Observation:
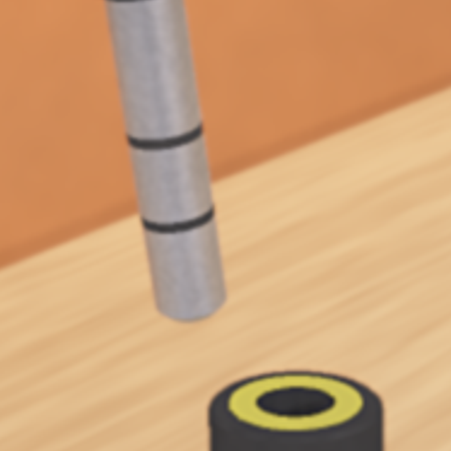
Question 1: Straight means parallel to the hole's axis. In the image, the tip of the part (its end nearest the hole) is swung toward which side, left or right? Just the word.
right
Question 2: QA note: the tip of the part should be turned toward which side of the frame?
Left
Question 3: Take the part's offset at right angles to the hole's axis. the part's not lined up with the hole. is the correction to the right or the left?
to the right
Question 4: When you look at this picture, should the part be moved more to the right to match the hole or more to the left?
right
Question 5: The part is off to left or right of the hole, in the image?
Left
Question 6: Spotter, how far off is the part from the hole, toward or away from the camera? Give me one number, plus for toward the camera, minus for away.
-1.2 mm
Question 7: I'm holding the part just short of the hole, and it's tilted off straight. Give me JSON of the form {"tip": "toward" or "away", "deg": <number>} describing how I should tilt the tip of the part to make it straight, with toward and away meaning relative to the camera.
{"tip": "toward", "deg": 7.8}
